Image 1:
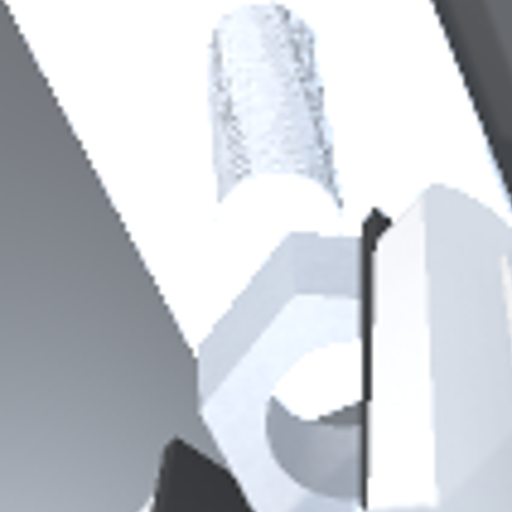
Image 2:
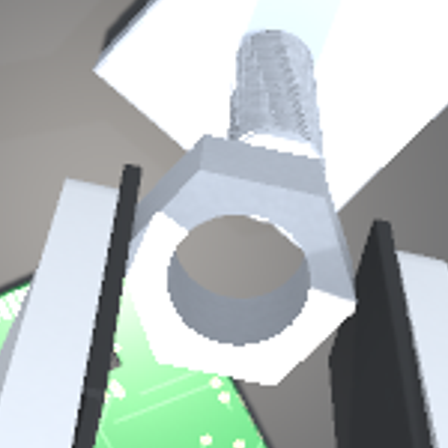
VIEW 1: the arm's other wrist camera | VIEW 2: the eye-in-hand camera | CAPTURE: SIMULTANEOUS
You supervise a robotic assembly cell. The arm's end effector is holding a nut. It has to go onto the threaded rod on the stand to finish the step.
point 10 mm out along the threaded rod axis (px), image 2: (274, 210)
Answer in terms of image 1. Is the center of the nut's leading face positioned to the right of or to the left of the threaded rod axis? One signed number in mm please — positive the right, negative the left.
4.3
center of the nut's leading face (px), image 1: (347, 352)
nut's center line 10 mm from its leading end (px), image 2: (238, 280)
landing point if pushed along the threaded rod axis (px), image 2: (245, 152)
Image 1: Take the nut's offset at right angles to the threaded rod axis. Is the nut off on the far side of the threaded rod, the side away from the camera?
No
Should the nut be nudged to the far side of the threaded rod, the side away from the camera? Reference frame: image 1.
Yes
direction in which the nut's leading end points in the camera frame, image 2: [0.01, -0.44, 0.90]
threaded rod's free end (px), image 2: (274, 177)
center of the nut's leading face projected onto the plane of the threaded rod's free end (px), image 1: (326, 214)
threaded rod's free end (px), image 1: (278, 234)
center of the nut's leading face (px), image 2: (240, 237)
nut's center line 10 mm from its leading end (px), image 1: (358, 421)
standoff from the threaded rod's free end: 24.8 mm
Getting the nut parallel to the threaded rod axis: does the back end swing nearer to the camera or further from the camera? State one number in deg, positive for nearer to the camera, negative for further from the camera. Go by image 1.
0
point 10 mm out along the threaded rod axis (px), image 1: (283, 286)
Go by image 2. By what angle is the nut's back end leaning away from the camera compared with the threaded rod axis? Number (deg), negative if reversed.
0
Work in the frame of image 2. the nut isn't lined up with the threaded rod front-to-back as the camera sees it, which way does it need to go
back, away from the camera
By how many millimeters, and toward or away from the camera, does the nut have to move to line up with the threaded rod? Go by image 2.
3.0 mm away from the camera.
